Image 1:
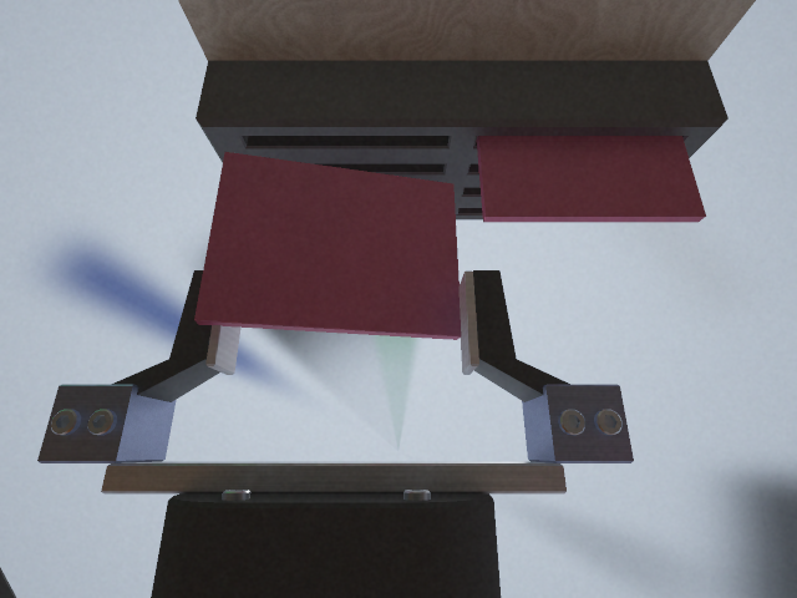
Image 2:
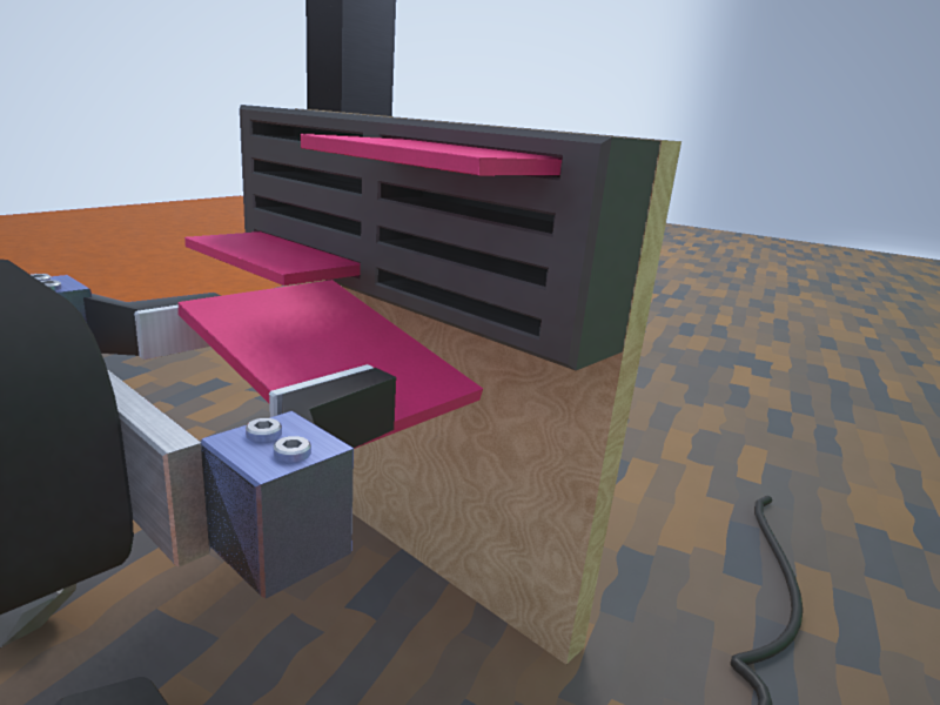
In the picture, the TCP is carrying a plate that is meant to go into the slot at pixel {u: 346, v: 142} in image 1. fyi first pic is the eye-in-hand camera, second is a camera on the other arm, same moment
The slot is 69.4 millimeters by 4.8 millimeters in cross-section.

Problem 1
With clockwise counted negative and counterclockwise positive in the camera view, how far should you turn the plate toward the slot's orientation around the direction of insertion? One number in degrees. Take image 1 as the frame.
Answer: +13°

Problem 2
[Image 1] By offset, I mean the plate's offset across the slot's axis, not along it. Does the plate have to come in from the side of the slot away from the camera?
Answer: No

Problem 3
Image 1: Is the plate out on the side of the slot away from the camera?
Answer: No

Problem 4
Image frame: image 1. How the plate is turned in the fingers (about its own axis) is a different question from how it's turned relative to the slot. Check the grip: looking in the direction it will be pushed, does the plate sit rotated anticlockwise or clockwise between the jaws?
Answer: It sits rotated clockwise between the jaws.
